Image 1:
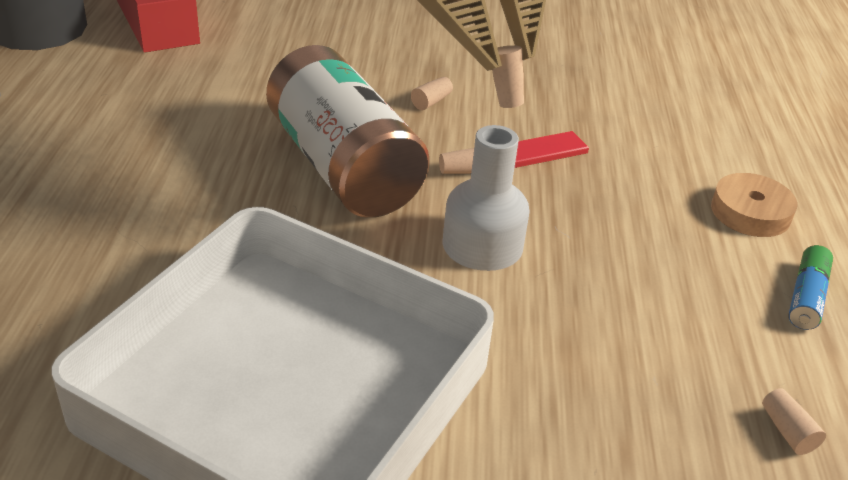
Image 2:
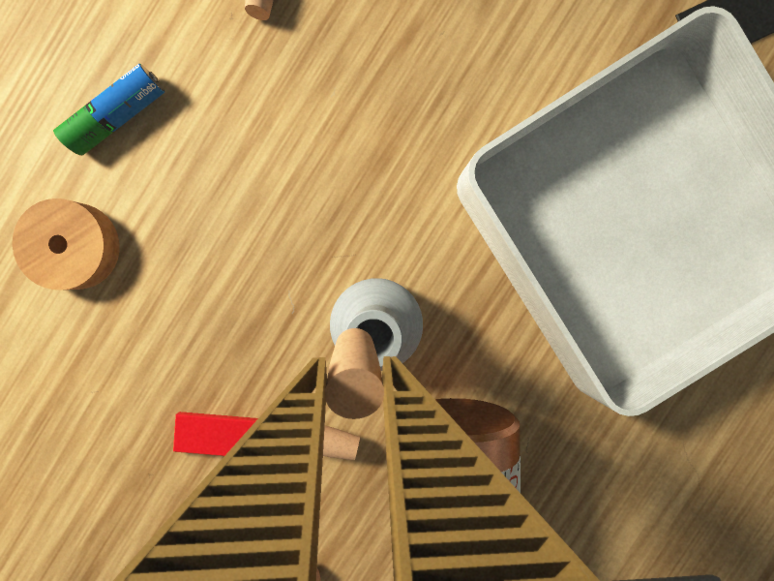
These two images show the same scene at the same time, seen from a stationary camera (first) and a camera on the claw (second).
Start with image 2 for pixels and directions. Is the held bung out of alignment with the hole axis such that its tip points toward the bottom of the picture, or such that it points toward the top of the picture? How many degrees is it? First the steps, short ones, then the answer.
Tip at (354, 345)
20 mm back along its center line: (354, 383)
If it were straight, that would be at (348, 358)
The difference has a component of 25.3 px toward the bottom of the picture
At about 4.06 px/mm, that's 25.3 / 4.06 = 6.2 mm
Its rear end leans asin(6.2 / 20) = 18° that way, so its tip points toward the top of the picture
Final answer: up, 18°

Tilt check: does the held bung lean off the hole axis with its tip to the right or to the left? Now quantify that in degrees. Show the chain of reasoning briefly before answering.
Tip at (354, 345)
20 mm back along its center line: (354, 383)
If it were straight, that would be at (348, 358)
The difference has a component of 6.1 px to the right
At about 4.08 px/mm, that's 6.1 / 4.08 = 1.5 mm
Its rear end leans asin(1.5 / 20) = 4° that way, so its tip points to the left
Final answer: left, 4°

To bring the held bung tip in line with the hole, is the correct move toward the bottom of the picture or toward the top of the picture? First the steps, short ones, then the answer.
Tip at (354, 345), hole at (373, 339)
Gap along the axis ≈ 16.4 mm
Pushed straight in, it lands at (358, 336)
Its miss has a component of 2.5 px toward the top of the picture
Scale that way ≈ 2.99 px/mm
Offset = 2.5 / 2.99 = 0.8 mm
Final answer: down
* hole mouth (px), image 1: (497, 136)
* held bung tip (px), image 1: (511, 104)
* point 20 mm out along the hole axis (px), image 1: (502, 98)
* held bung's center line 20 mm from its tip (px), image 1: (506, 60)
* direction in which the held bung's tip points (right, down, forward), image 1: [0.15, 0.89, 0.42]
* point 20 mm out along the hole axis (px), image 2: (370, 350)
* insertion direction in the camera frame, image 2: [0.00, -0.03, 1.00]
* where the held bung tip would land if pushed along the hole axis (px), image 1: (507, 135)
